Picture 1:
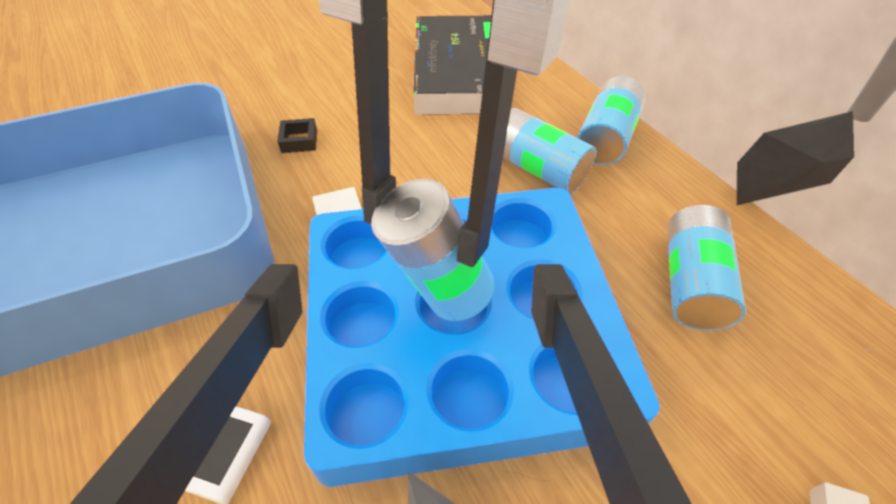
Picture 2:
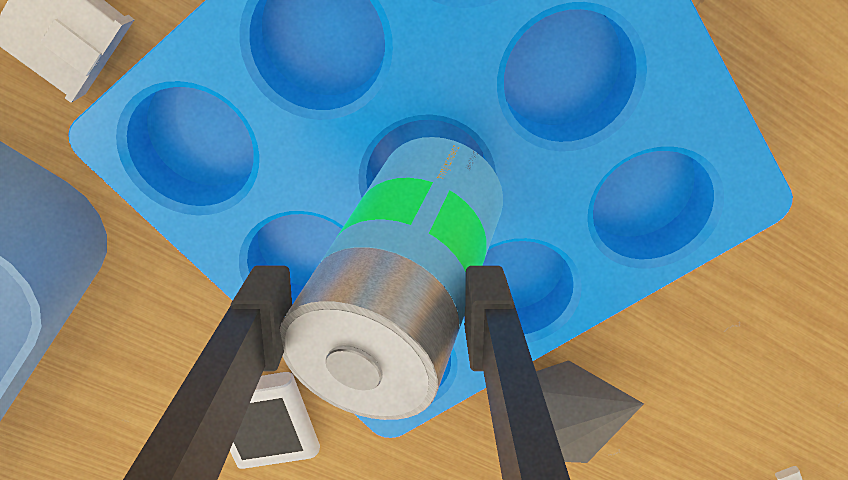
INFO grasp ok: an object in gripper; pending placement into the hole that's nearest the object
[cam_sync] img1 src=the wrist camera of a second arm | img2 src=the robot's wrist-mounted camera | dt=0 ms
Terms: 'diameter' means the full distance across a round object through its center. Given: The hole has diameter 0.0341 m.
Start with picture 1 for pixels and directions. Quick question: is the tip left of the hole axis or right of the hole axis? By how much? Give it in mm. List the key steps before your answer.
Tip at (461, 290), hole at (453, 300)
Gap along the axis ≈ 9.8 mm
Pushed straight in, it lands at (461, 302)
Its miss has a component of 7.5 px right
Scale that way ≈ 2.03 px/mm
Offset = 7.5 / 2.03 = 3.7 mm
Answer: right, 3.7 mm
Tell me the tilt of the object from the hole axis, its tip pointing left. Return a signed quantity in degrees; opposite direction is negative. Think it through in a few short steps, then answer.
Tip at (461, 290)
50 mm back along its center line: (420, 227)
If it were straight, that would be at (463, 219)
The difference has a component of 43.6 px left
At about 2.48 px/mm, that's 43.6 / 2.48 = 17.6 mm
Its back end leans asin(17.6 / 50) = 21° that way, so its tip points right
Answer: -21
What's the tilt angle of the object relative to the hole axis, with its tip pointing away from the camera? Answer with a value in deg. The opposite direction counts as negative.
+2
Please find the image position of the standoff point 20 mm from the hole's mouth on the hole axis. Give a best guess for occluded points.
(453, 276)
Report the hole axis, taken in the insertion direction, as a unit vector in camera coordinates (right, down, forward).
[0.00, 0.63, 0.77]
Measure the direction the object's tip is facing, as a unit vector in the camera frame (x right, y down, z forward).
[0.35, 0.57, 0.74]
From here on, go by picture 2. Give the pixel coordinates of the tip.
(441, 192)
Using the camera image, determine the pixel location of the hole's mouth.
(427, 181)
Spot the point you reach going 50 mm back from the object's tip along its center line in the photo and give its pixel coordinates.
(374, 326)
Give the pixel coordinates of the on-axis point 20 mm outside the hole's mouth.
(428, 213)
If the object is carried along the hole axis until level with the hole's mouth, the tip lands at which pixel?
(440, 177)
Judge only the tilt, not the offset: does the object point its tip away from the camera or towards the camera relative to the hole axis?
towards
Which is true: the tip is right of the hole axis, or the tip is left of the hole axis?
right
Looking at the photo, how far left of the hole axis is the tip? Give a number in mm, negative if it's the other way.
-3.6
